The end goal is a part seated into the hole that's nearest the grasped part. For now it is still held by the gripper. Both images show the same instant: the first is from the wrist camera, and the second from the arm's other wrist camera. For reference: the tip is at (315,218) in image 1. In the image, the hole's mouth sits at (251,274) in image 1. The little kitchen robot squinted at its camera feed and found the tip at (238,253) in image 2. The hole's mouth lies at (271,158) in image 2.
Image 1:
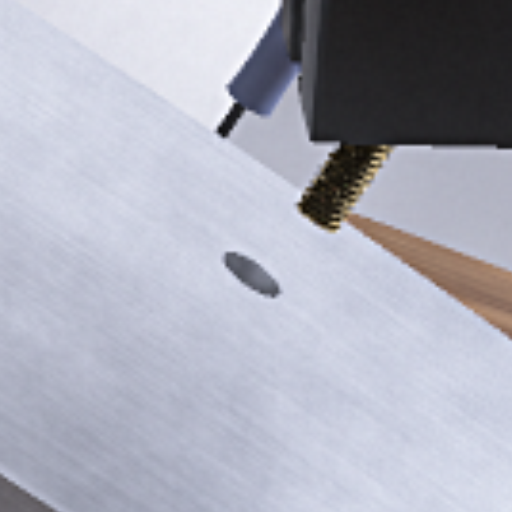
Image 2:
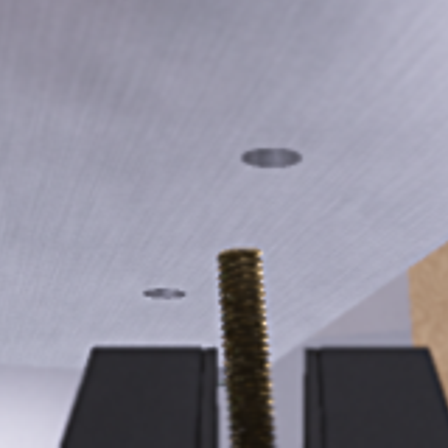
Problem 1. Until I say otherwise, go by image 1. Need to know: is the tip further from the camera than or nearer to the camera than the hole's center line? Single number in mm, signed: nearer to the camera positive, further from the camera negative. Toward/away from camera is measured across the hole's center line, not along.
2

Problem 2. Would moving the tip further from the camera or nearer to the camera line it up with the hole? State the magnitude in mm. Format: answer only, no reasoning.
2 mm further

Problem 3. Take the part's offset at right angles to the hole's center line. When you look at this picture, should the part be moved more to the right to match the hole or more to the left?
left

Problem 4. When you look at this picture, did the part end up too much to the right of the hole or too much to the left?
right

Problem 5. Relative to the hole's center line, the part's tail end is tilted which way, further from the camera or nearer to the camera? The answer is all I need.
further
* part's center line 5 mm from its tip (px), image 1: (352,166)
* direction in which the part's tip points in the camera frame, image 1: [-0.52, 0.74, 0.42]
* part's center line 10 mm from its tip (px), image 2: (248,386)
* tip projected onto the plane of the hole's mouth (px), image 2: (240,160)
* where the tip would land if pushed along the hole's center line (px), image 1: (260,294)
